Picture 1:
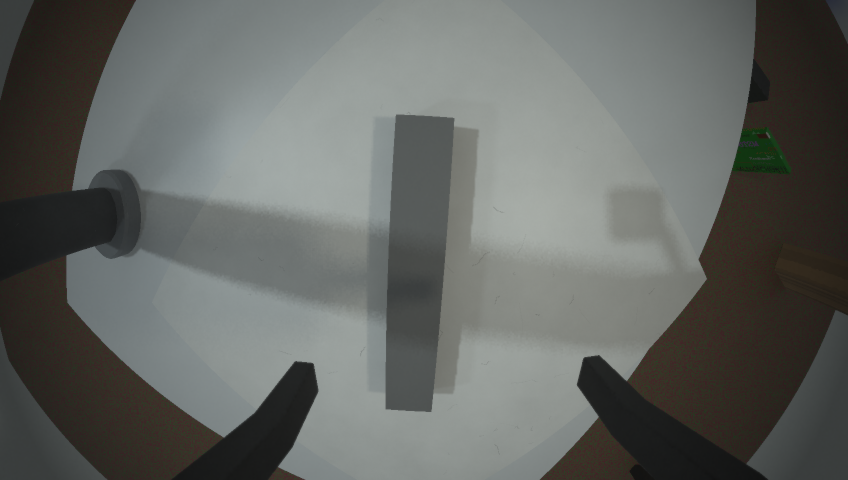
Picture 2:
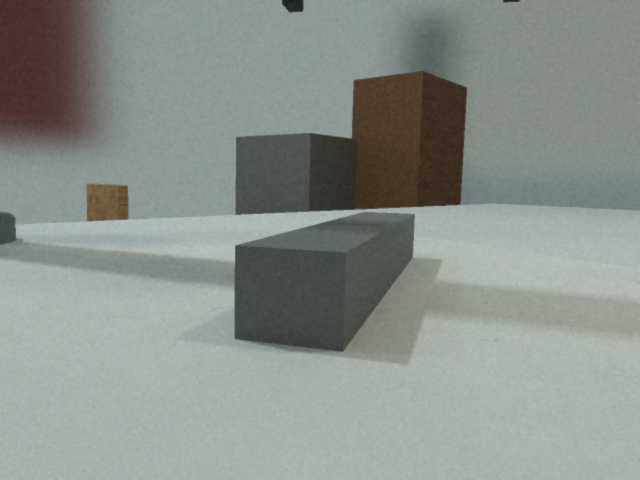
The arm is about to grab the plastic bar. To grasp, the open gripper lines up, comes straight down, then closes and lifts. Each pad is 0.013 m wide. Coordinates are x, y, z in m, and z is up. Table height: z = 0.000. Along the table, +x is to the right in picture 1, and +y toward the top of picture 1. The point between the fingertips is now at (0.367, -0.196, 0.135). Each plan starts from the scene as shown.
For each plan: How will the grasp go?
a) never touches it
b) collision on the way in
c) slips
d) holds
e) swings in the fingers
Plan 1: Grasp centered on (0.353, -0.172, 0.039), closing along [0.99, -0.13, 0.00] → a
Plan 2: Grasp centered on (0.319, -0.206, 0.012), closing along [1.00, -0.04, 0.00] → b
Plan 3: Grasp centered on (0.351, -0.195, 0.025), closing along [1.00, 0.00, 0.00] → d
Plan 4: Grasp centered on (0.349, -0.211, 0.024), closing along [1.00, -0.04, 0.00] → d
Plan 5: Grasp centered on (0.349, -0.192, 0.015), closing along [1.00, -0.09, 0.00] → d
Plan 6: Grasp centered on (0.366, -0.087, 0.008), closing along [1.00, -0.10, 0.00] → d
